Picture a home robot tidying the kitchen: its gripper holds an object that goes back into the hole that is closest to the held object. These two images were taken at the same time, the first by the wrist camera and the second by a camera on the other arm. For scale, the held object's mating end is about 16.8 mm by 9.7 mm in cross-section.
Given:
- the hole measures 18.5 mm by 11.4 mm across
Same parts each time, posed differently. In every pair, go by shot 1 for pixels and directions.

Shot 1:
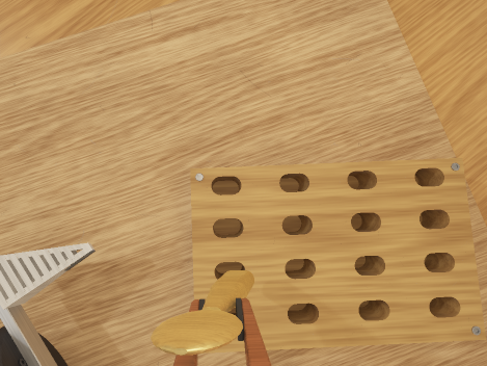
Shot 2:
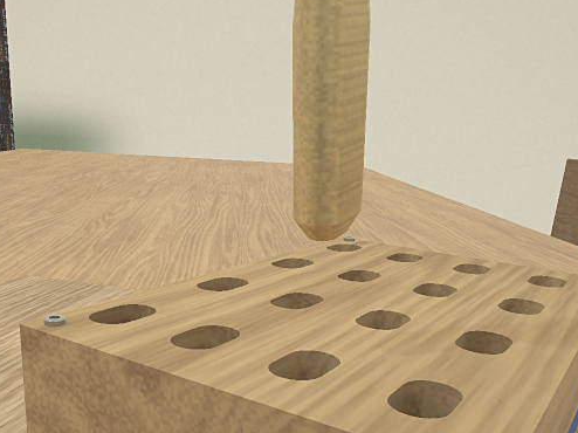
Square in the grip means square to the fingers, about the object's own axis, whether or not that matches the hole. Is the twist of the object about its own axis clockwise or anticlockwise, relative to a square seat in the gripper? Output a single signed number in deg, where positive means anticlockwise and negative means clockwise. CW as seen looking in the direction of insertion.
0
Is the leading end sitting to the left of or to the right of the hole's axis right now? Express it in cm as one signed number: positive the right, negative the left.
0.4
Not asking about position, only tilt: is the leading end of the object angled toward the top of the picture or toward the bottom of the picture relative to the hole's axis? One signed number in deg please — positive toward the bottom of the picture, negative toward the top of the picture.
-1
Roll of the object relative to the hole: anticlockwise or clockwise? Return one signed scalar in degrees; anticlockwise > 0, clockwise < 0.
-1
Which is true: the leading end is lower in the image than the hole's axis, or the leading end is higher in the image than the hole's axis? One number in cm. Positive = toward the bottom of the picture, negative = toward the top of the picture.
0.0
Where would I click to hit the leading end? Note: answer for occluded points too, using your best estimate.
(239, 278)

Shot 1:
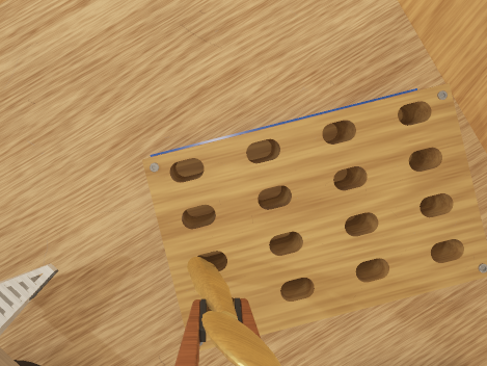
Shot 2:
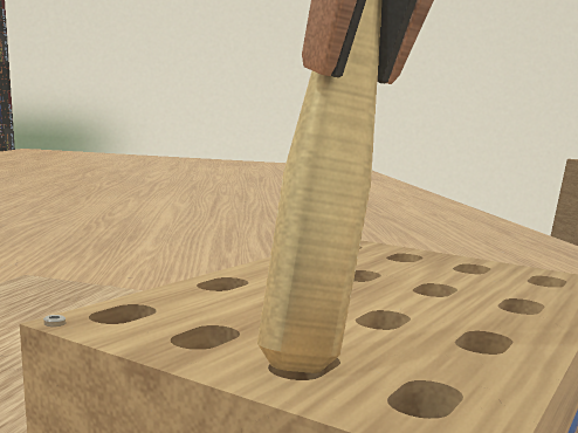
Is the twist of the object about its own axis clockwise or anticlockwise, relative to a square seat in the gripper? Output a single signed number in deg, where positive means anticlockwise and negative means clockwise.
-31
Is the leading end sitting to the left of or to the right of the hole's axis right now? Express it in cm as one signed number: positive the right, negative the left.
-0.5
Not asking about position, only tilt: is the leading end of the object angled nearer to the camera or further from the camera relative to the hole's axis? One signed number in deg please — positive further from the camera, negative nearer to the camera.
3
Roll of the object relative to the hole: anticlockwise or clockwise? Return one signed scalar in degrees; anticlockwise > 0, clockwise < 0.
-44
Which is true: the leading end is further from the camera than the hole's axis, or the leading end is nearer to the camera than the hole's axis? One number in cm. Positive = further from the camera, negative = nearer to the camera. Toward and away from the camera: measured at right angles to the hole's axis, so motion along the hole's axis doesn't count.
0.2
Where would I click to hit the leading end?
(201, 267)

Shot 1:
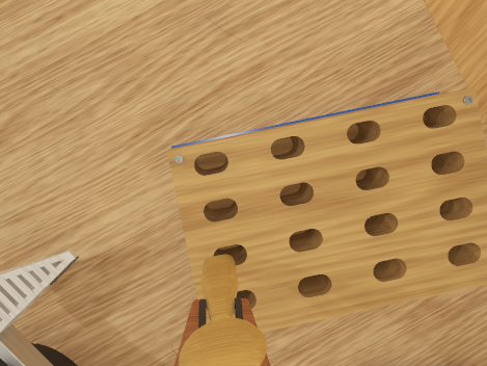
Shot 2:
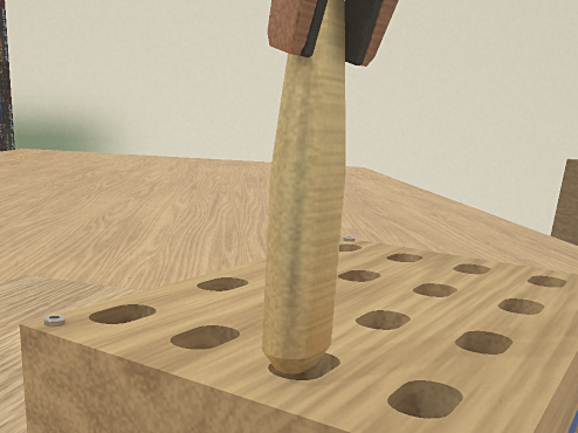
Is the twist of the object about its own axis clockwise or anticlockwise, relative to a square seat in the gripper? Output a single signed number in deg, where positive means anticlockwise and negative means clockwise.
9
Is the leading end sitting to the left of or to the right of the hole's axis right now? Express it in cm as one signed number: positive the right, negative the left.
-0.6
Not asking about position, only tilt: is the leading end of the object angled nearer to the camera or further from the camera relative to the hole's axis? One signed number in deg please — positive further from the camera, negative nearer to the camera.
1
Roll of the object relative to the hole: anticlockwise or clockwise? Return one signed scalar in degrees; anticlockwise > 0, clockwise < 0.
-1
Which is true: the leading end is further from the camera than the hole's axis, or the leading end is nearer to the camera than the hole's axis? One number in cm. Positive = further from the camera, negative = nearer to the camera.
0.2
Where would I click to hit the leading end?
(218, 262)

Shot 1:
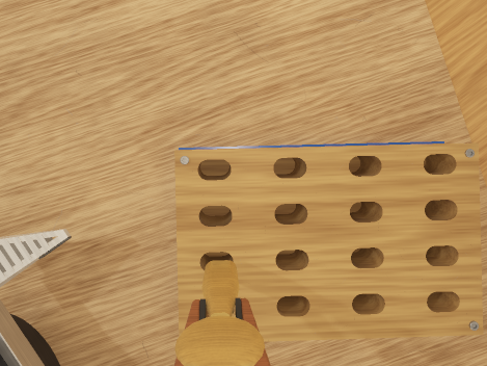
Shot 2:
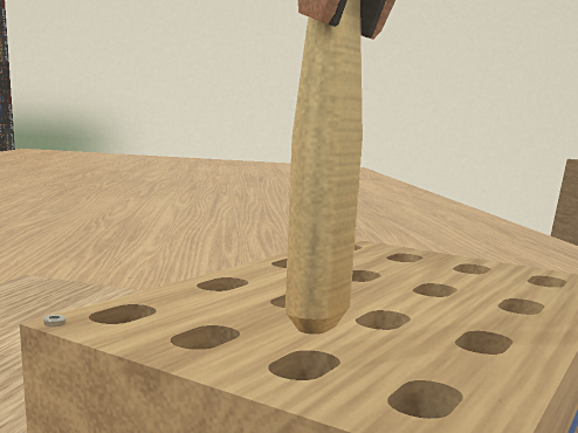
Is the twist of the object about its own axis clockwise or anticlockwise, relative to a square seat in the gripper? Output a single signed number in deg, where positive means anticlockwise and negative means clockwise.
0
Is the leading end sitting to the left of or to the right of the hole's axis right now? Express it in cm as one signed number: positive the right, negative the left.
0.2
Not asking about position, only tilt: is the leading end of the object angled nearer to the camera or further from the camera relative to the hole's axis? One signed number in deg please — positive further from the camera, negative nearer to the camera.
2
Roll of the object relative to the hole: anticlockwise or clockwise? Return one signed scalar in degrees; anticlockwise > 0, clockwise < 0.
0
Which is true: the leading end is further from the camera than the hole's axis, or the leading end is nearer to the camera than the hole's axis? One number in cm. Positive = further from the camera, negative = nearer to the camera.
0.1
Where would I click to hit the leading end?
(220, 267)
